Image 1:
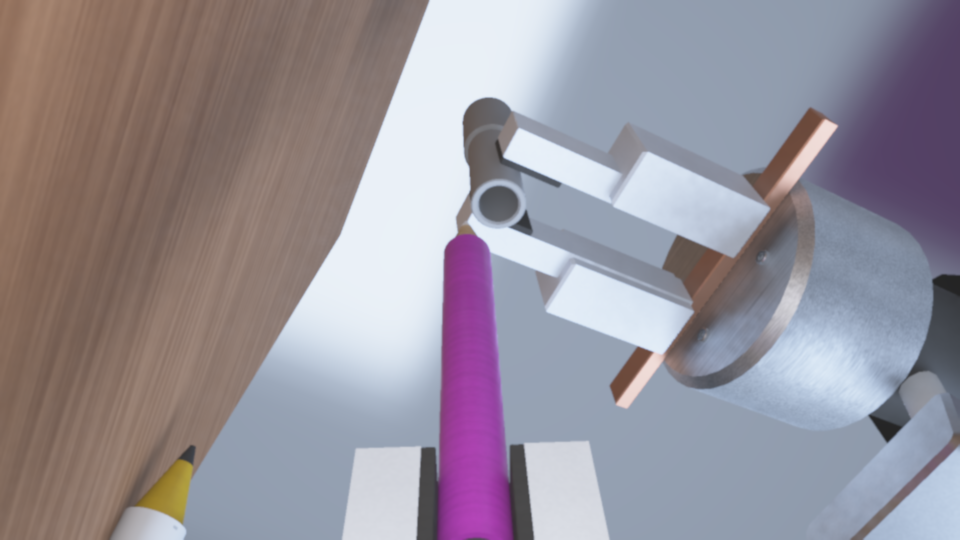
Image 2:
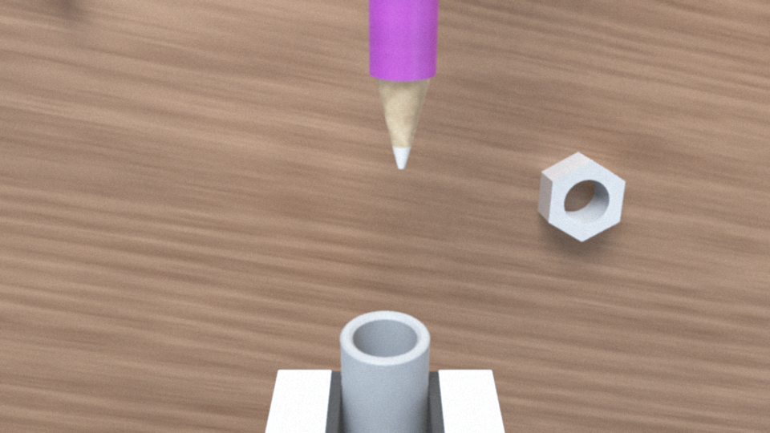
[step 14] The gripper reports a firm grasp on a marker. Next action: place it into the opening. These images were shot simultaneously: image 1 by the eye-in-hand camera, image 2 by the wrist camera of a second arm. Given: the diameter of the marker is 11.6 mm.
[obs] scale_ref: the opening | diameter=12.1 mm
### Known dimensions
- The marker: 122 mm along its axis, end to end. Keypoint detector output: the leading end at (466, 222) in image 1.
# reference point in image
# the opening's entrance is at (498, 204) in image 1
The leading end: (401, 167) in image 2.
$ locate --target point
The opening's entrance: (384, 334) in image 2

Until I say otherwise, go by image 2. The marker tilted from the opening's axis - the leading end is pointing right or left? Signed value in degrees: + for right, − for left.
0
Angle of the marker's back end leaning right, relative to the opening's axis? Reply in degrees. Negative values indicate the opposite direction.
0
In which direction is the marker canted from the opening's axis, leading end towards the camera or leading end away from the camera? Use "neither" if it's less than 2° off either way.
neither
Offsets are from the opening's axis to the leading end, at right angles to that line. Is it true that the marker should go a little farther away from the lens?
No
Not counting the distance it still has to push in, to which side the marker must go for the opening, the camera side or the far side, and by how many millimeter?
To the camera side, 13.0 mm.
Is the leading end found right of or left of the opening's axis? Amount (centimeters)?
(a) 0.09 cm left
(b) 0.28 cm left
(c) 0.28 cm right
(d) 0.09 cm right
c
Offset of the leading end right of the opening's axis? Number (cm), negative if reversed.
0.28
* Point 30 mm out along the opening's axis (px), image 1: (504, 253)
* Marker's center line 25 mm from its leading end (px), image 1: (467, 270)
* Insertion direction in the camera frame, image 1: [-0.03, -0.51, 0.86]
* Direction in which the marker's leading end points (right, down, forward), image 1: [-0.03, -0.50, 0.87]
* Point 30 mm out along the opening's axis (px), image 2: (384, 184)
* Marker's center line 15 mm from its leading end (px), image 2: (402, 87)
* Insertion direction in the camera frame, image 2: [0.00, 0.90, 0.43]
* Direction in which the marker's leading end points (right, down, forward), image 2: [0.00, 0.91, 0.42]
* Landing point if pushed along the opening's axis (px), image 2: (399, 297)
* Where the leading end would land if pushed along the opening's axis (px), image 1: (464, 179)
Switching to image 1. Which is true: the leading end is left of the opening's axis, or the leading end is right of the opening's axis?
Left
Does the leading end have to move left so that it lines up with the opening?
No
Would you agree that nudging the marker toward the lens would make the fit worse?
Yes
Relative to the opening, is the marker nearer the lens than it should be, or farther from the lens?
Nearer
